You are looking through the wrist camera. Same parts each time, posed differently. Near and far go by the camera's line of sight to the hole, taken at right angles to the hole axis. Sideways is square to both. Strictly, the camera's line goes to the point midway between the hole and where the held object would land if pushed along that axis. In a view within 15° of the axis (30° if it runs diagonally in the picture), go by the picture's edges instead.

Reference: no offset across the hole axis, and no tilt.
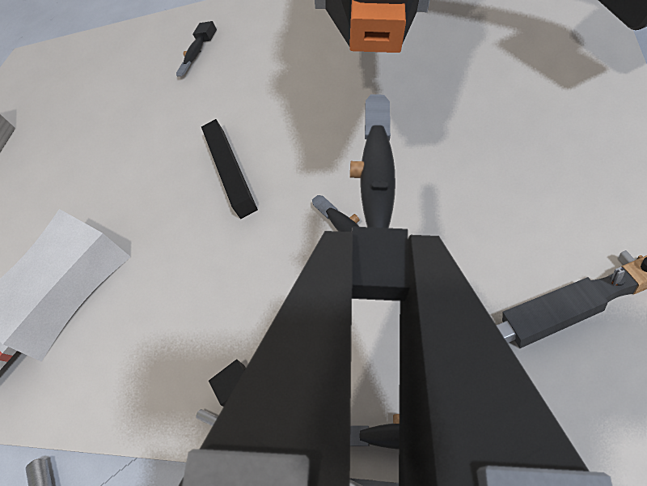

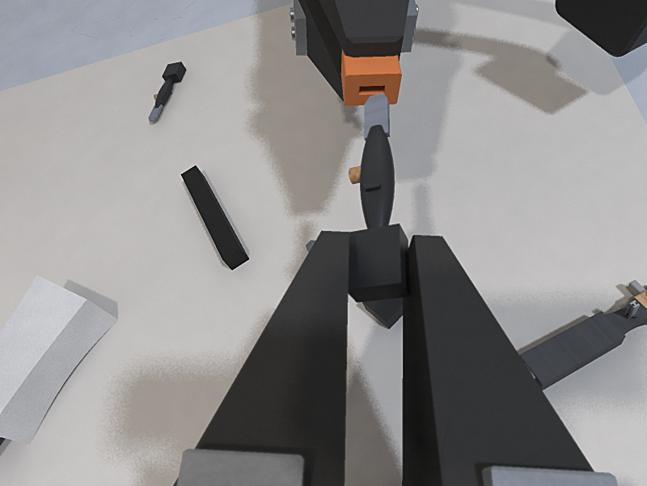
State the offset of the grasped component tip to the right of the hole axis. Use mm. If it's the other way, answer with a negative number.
1.1
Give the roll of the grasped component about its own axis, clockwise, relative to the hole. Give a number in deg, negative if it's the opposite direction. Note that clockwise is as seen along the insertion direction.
-24
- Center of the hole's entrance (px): [372, 90]
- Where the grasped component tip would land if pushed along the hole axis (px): [374, 79]
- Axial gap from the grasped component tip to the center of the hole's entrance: 7.0 mm

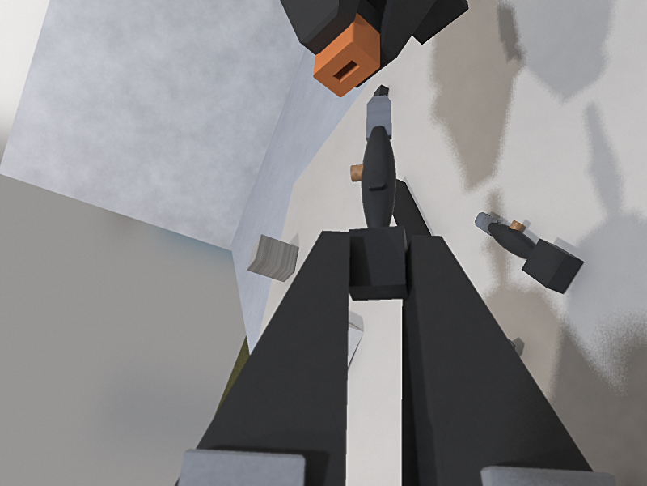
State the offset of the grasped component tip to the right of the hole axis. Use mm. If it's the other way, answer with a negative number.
9.6
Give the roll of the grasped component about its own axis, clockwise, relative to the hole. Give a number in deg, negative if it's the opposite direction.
34
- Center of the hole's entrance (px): [345, 71]
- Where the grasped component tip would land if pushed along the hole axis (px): [379, 82]
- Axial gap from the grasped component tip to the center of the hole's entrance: 6.0 mm

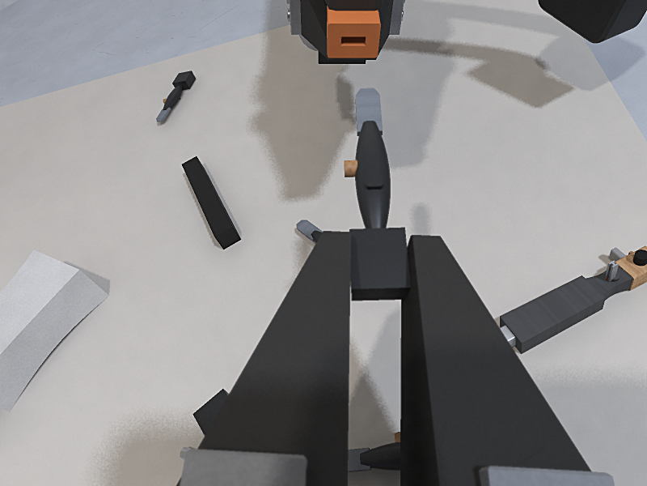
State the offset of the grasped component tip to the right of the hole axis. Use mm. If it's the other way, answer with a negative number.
2.6
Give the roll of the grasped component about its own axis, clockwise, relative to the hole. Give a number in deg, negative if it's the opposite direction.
-4
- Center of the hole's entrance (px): [353, 41]
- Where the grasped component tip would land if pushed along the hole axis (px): [361, 35]
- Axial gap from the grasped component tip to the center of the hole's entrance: 27.6 mm

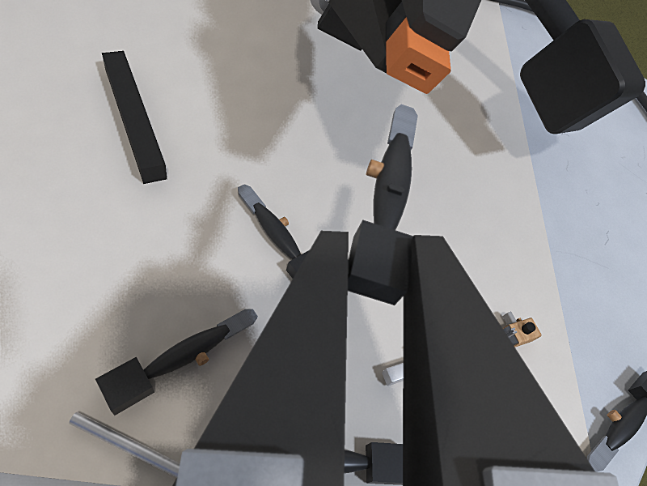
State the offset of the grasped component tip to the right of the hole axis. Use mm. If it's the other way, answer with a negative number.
-3.9
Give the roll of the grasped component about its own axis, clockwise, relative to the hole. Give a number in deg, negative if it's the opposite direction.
-16
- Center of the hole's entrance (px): [418, 71]
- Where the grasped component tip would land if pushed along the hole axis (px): [405, 69]
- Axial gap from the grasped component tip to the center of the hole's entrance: 15.4 mm

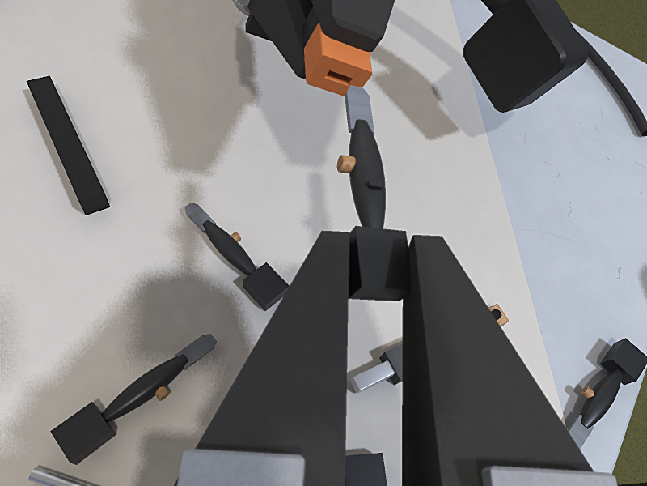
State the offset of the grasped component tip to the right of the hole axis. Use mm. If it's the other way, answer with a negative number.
4.4
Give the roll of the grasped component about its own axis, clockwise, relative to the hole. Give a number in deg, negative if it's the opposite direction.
-8
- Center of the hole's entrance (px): [339, 78]
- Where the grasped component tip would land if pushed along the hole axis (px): [353, 69]
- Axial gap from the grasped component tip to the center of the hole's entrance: 7.0 mm

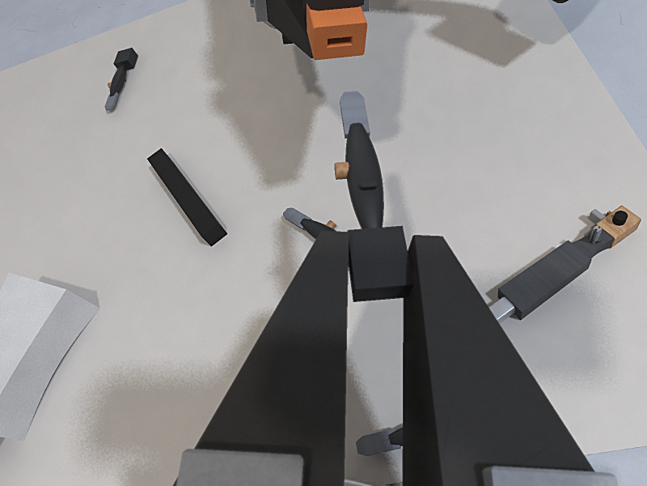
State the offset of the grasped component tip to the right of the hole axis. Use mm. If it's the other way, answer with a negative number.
-1.0
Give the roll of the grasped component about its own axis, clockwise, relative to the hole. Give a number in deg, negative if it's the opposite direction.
-1
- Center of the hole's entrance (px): [339, 42]
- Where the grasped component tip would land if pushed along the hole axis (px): [335, 39]
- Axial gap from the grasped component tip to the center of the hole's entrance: 23.2 mm

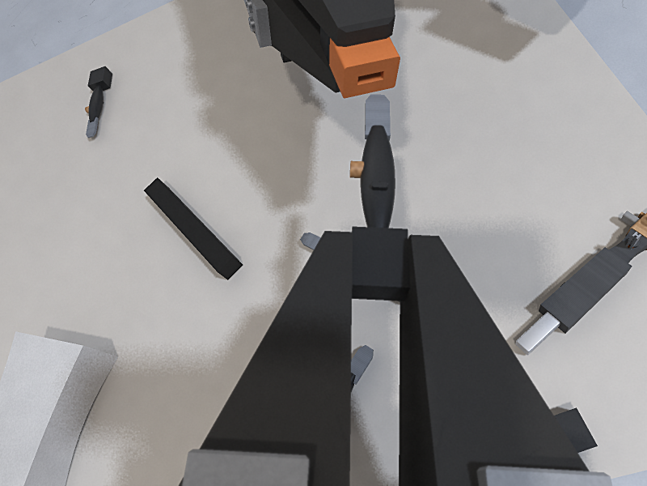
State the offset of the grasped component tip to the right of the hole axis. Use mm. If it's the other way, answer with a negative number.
-0.5
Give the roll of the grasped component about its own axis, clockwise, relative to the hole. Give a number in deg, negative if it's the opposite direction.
0
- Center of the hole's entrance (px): [370, 78]
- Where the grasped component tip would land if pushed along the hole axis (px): [370, 81]
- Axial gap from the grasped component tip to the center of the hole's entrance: 5.6 mm
